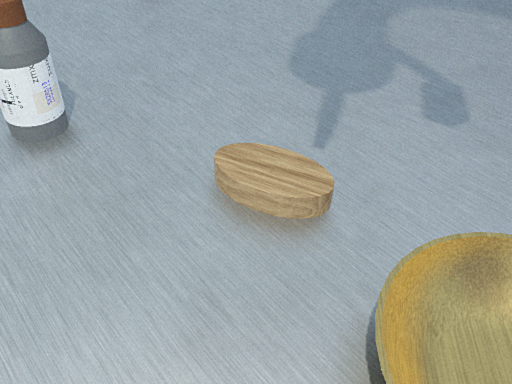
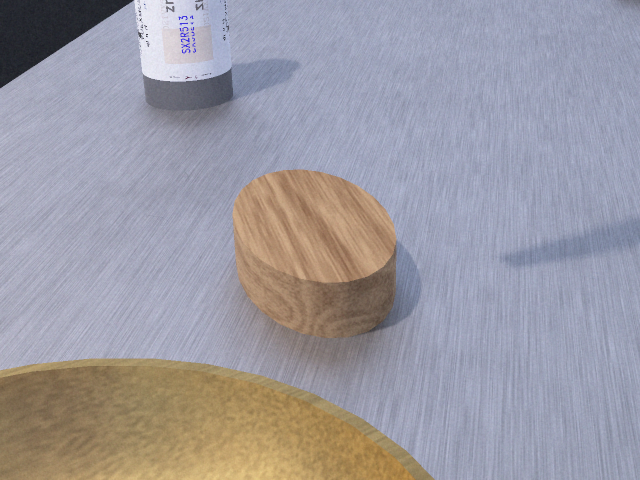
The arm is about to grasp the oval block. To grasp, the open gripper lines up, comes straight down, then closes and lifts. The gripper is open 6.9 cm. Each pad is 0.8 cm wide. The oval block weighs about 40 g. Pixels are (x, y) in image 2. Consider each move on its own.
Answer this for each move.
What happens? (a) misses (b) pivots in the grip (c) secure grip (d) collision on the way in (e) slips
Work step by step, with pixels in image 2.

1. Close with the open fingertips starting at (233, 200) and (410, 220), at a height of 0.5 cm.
Way in: clear.
The fingers overlap it by 1.4 cm from their tips.
They meet a corner or a slope.
That's too steep for friction to hold.
Answer: e

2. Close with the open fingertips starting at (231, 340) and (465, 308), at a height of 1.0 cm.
Way in: clear.
Between the pads: nothing. They close 0.5 cm to the side of it.
Answer: a

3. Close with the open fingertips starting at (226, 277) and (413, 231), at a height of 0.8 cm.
Way in: clear.
The fingers overlap it by 1.1 cm from their tips.
Width at the pads: 5.1 cm
Once gripped, the pads press on it head-on.
Weight: about 40 g
Center of mass: (312, 244), 0.5 cm horizontally from the middle of where it's gripped
The pads can hold that.
Answer: c
